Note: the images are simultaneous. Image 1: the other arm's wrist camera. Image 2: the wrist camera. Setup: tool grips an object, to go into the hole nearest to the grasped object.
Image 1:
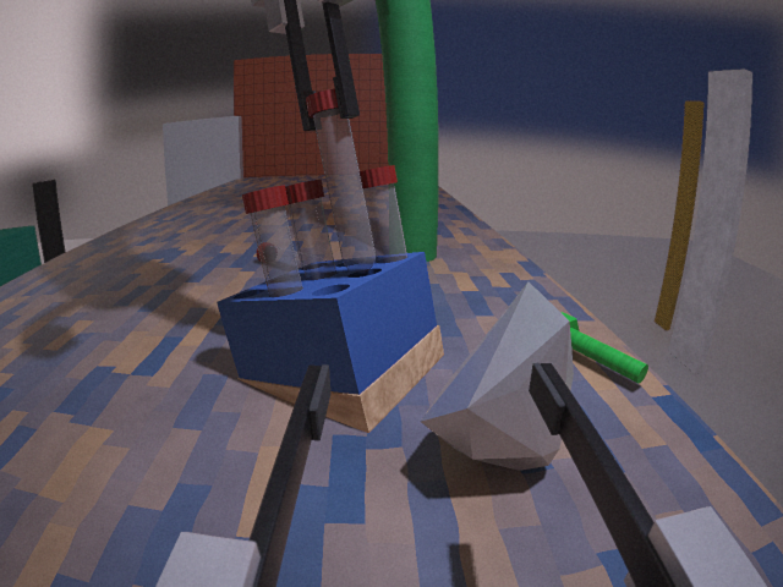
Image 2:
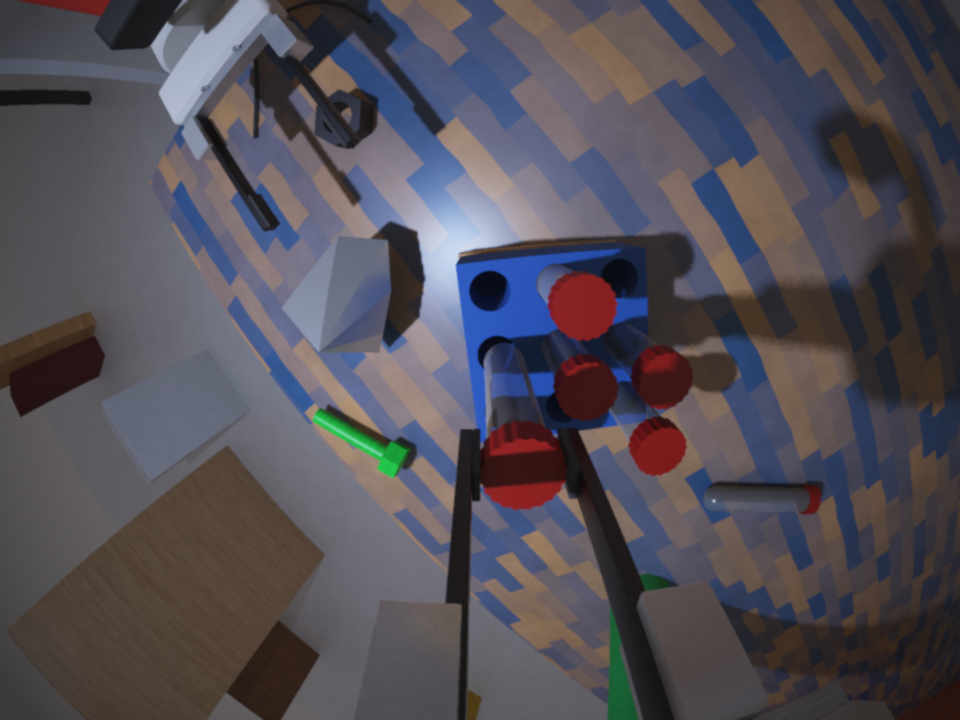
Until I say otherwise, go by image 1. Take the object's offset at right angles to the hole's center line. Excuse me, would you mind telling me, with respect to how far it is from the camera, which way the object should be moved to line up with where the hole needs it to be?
Nearer the camera

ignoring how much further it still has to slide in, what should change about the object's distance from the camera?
make it closer

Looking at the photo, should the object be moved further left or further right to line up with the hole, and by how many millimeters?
Further right, 2 mm

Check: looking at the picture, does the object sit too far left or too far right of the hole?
Too far left
